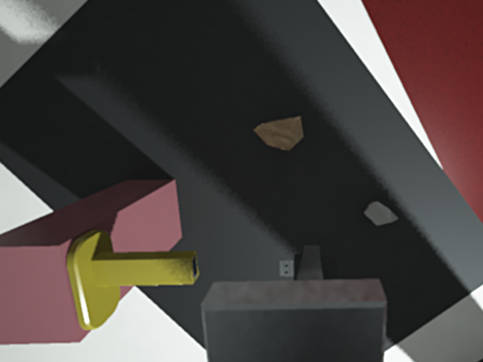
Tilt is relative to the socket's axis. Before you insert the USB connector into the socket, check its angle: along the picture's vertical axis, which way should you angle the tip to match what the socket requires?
Down

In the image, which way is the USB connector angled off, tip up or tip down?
Tip up

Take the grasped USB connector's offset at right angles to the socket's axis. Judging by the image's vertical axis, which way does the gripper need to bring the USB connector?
Up

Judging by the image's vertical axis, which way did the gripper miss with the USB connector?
Down

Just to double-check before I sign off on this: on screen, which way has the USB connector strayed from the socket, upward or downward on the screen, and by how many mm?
Downward, 1.0 mm

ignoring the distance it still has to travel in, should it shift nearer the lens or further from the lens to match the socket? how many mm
further from the lens, 2.9 mm
